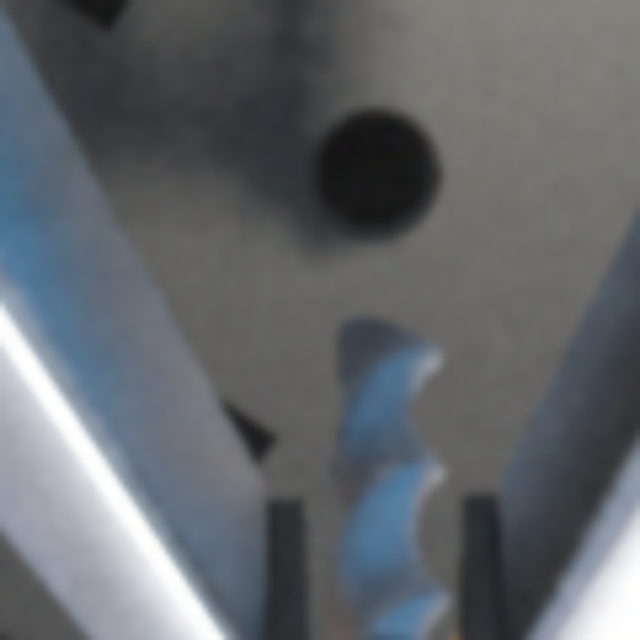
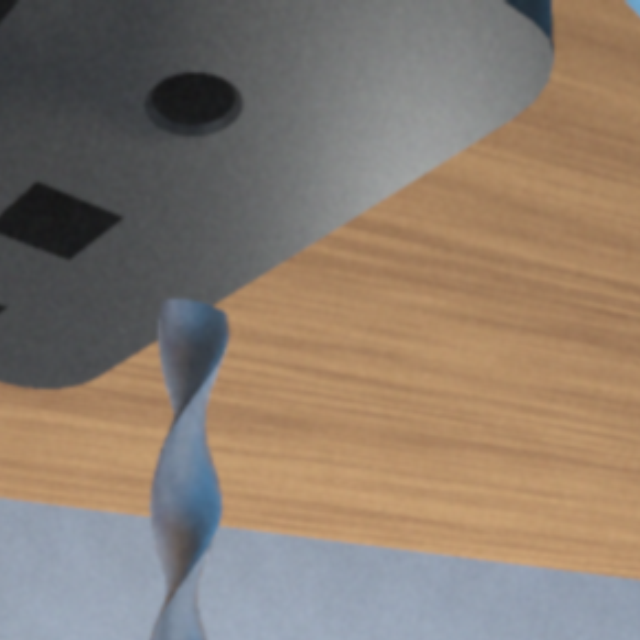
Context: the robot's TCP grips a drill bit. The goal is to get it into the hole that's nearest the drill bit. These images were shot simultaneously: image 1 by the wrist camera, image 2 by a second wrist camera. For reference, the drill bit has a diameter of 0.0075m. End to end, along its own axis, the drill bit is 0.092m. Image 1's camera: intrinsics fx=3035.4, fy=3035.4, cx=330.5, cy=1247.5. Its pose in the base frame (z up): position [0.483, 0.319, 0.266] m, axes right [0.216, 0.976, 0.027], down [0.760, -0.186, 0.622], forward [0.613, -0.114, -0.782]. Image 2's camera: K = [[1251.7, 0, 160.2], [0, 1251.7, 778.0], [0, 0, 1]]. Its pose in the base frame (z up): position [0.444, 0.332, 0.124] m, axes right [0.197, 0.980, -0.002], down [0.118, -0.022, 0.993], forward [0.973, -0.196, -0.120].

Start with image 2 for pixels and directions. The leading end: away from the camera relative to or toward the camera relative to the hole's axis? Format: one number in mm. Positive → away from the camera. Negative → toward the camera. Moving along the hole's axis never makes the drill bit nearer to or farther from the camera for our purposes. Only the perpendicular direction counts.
5.3
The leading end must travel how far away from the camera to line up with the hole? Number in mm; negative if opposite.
-5.3
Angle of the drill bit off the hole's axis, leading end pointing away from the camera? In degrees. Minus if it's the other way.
0
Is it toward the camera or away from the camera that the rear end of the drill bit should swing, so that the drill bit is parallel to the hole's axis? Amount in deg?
0°
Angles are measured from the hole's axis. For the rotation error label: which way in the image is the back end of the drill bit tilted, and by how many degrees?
Left, 2°
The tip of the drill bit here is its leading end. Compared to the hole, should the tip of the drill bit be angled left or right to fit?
Left.
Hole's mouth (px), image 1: (374, 175)
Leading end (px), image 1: (388, 345)
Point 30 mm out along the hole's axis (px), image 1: (391, 331)
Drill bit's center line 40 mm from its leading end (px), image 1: (388, 602)
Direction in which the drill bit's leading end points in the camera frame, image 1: [0.02, -0.62, 0.78]
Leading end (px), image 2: (194, 309)
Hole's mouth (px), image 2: (193, 105)
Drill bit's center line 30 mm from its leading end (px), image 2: (182, 589)
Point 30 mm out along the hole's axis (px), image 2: (194, 386)
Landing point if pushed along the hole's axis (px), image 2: (194, 138)
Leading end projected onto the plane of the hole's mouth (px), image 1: (378, 246)
